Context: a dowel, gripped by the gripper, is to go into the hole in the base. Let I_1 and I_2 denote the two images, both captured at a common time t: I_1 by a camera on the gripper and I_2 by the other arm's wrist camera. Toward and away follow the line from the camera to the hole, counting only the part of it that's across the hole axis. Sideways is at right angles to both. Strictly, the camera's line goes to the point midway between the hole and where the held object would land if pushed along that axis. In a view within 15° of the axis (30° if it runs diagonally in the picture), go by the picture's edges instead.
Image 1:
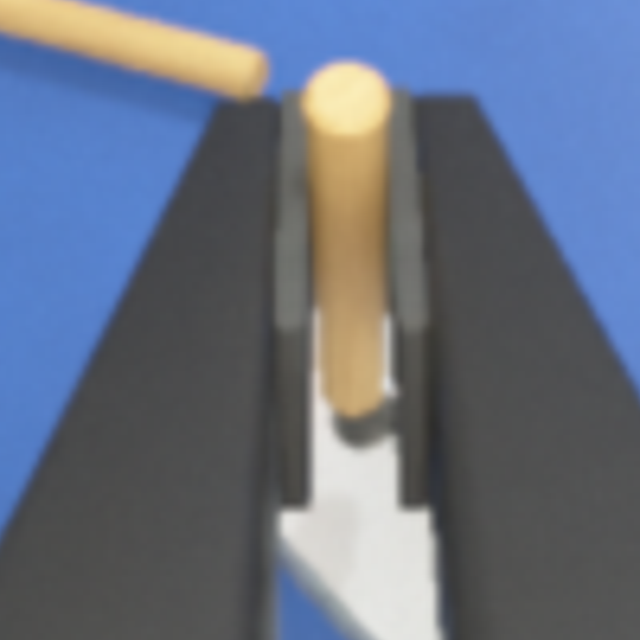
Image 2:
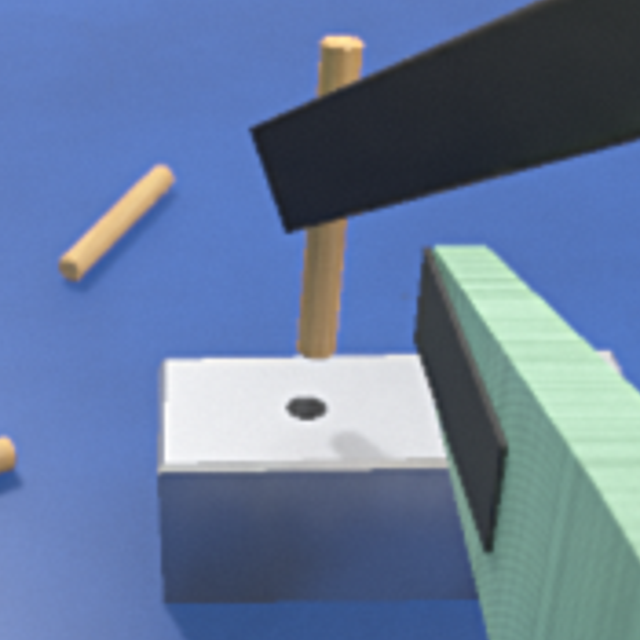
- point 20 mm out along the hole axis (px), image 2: (309, 252)
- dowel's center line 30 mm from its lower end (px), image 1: (347, 141)
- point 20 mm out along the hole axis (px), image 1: (304, 298)
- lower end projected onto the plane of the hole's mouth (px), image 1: (372, 427)
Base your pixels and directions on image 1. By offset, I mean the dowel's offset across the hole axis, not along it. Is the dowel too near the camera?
Yes
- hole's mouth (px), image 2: (306, 408)
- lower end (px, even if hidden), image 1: (352, 387)
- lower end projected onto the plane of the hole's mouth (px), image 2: (314, 408)
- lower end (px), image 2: (315, 353)
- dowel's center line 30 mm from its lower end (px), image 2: (338, 83)
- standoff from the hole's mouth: 7.3 mm
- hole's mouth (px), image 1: (364, 418)
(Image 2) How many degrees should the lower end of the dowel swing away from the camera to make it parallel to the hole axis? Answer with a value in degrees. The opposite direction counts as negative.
+9.9
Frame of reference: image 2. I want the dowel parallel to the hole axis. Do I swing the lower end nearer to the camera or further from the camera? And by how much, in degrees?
further, 9.9 deg
